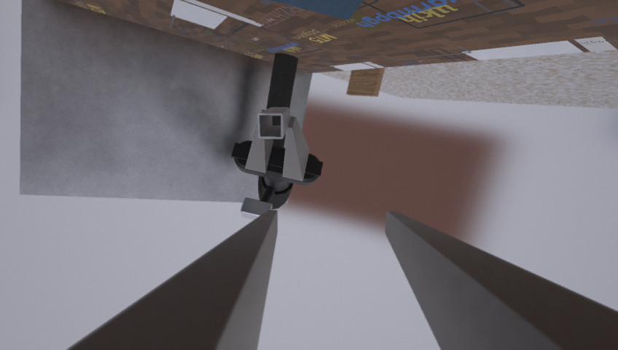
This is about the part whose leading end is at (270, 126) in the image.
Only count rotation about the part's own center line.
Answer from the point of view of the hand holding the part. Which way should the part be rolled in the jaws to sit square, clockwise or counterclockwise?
counterclockwise
